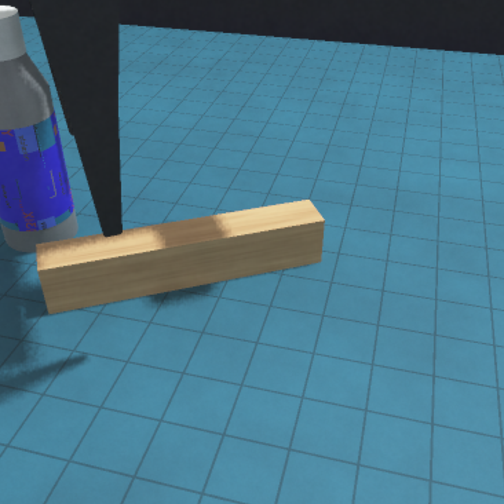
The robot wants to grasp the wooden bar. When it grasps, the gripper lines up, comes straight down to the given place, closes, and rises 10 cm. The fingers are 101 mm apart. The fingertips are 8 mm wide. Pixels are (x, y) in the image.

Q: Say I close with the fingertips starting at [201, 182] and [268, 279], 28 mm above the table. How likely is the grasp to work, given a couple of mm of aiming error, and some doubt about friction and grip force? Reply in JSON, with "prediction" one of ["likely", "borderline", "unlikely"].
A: {"prediction": "borderline"}
